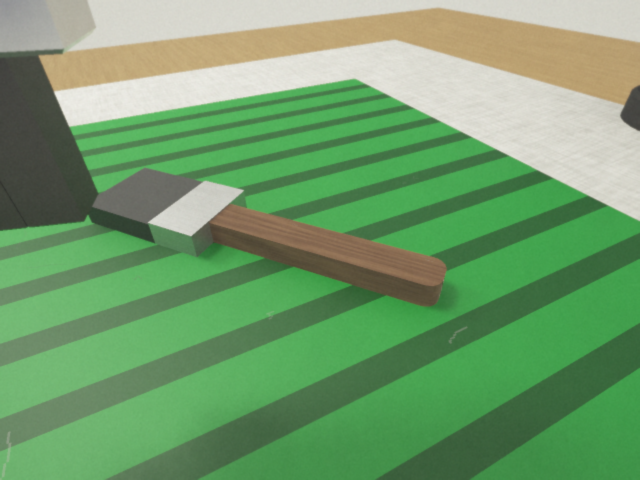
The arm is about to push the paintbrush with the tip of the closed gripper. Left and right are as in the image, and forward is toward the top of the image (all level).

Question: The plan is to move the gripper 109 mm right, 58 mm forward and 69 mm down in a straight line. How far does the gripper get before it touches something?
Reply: About 120 mm
